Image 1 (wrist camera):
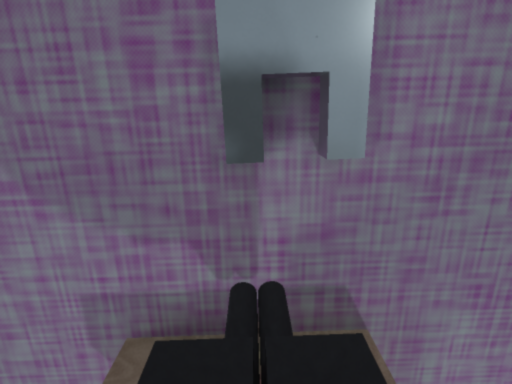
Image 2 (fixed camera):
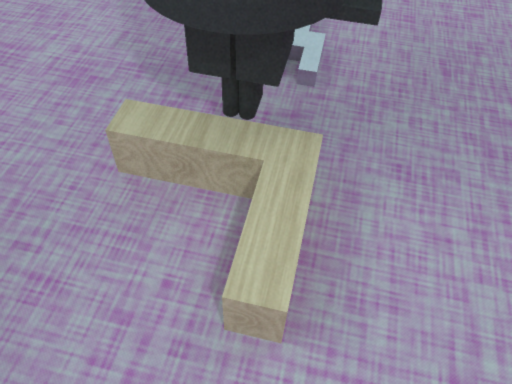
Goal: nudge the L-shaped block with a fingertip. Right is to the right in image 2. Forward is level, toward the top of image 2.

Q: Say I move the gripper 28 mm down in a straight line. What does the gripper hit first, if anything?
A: The table
